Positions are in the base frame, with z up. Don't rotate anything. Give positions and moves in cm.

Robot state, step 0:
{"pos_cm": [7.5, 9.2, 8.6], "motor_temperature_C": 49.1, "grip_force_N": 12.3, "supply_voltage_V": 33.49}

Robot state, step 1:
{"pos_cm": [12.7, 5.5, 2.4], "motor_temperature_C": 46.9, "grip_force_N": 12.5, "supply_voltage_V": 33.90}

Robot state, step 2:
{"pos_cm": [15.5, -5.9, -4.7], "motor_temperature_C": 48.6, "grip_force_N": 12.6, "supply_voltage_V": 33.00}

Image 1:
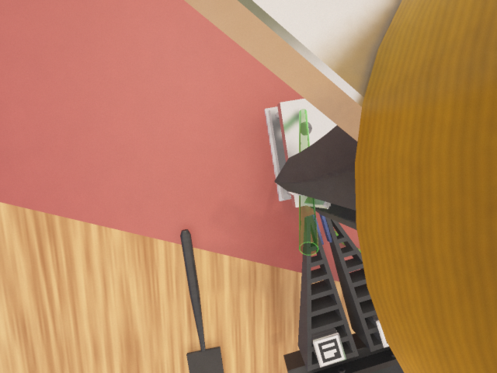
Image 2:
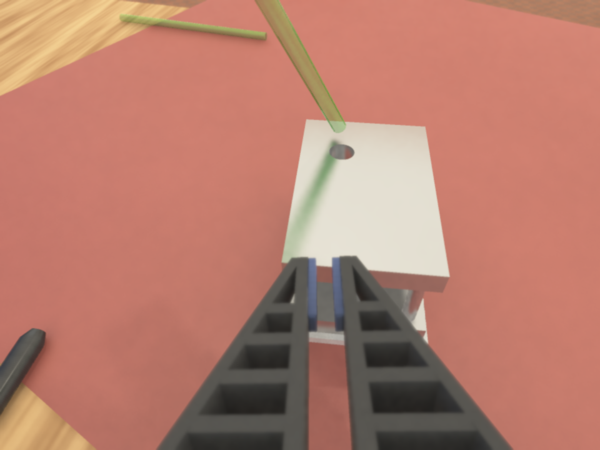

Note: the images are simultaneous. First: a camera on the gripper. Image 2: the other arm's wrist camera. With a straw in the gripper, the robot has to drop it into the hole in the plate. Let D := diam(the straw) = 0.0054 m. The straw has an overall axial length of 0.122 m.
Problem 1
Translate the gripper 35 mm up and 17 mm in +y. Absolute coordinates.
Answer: [15.5, -4.2, -1.2]
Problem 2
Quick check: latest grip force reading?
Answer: 12.6 N
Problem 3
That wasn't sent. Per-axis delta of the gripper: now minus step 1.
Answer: [2.8, -11.4, -7.1]
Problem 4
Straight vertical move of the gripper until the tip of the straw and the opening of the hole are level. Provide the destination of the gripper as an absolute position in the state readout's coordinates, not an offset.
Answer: [15.5, -5.9, -5.1]
